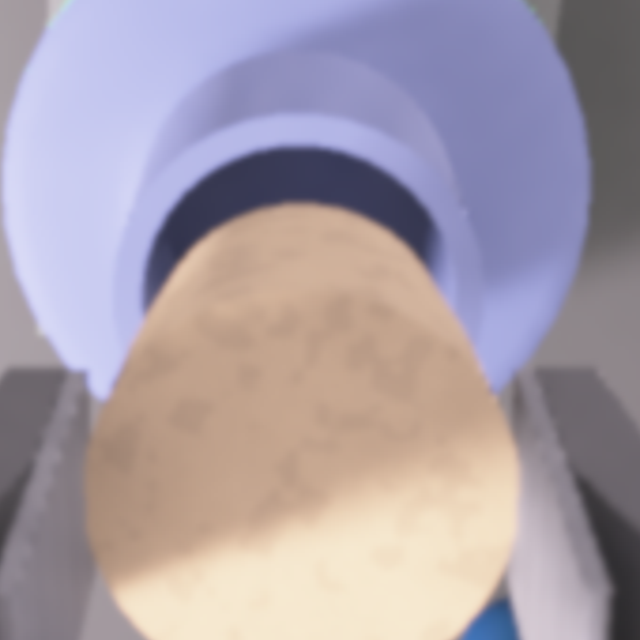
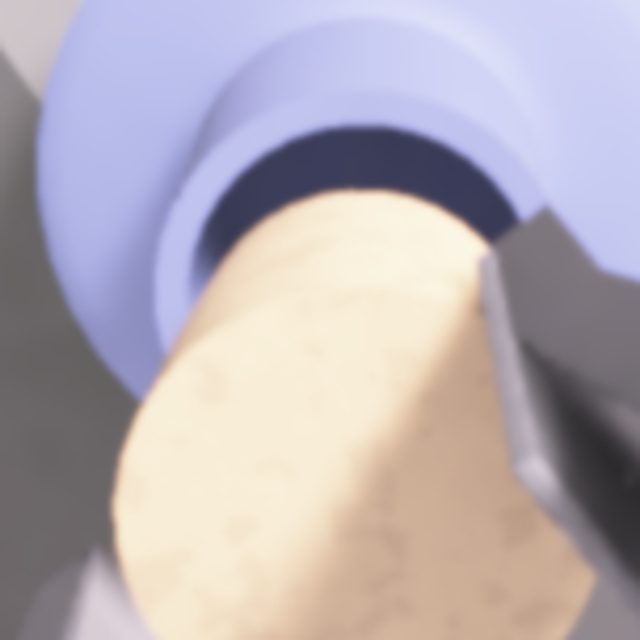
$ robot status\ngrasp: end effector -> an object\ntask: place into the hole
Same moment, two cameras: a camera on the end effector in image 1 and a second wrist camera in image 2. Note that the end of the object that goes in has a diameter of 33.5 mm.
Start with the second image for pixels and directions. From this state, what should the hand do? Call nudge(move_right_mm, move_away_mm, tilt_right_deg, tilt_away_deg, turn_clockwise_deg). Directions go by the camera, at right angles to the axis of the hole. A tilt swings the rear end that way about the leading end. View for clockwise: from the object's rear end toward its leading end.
nudge(0.1, -0.1, 0, 0, 0)
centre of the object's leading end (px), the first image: (301, 349)
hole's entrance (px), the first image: (298, 300)
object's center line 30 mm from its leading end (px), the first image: (301, 456)
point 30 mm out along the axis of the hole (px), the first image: (300, 390)
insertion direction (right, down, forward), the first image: [-0.01, -0.37, 0.93]
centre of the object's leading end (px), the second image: (361, 354)
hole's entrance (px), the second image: (363, 297)
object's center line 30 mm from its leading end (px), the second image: (360, 473)
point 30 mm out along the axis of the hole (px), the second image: (361, 399)
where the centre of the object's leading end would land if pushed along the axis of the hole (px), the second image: (362, 298)
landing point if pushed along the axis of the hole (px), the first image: (300, 300)
